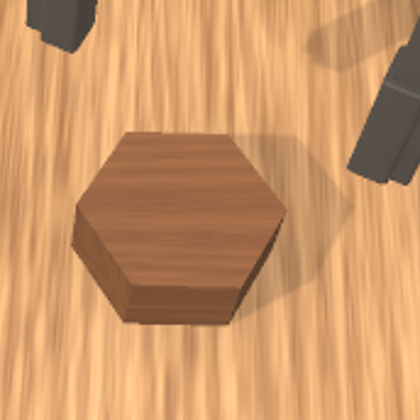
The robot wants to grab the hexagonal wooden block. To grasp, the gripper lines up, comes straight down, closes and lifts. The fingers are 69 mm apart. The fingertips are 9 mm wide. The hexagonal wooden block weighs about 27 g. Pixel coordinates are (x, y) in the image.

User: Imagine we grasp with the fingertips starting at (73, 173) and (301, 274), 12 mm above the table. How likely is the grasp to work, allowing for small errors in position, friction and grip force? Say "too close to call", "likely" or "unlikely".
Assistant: likely
